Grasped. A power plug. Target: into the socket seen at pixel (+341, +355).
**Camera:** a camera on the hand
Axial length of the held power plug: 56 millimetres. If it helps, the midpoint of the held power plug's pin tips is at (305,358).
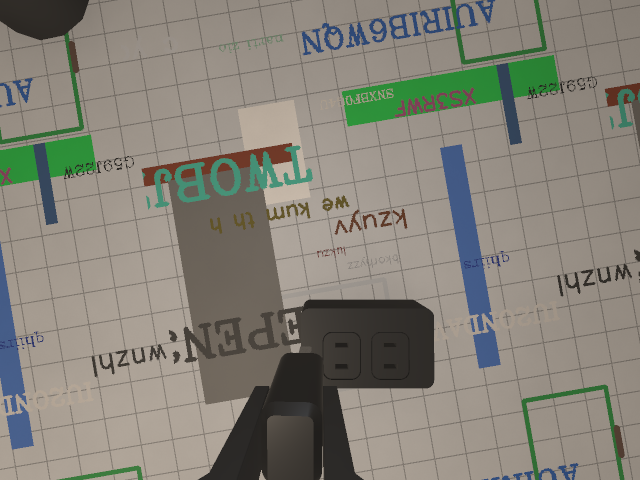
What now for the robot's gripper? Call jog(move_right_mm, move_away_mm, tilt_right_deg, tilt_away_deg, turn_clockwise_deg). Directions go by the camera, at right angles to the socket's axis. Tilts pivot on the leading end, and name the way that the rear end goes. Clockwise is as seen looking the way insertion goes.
jog(20.8, 3.4, 2, -3, 0)
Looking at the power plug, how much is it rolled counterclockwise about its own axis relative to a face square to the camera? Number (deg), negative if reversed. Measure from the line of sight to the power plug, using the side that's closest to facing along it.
10
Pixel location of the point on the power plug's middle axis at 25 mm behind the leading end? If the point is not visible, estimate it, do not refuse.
(300,388)
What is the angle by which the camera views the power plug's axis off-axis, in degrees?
30
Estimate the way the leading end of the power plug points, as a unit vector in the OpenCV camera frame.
[0.03, -0.05, 1.00]
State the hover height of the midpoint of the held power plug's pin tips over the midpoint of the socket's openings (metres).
0.009
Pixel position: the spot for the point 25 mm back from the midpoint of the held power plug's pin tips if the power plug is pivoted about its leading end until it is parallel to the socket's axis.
(302,385)
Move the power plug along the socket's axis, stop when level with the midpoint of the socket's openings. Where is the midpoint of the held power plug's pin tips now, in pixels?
(306,351)
